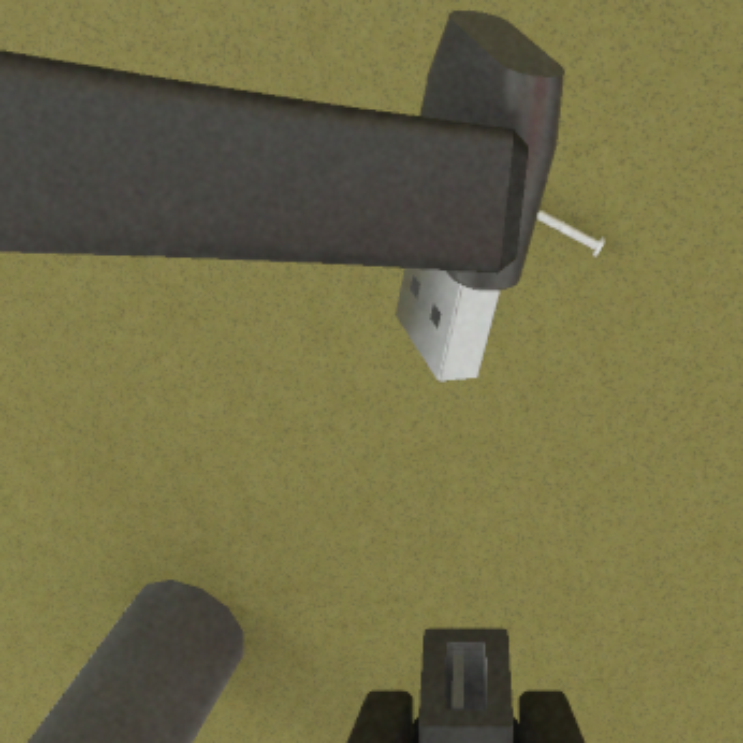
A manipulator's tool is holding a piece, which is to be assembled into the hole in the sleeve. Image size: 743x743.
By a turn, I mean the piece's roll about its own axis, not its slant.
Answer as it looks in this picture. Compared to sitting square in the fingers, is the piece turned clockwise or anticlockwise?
anticlockwise
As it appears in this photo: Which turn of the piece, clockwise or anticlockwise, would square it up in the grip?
clockwise
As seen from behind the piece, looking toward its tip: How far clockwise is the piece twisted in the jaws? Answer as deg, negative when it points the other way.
-28
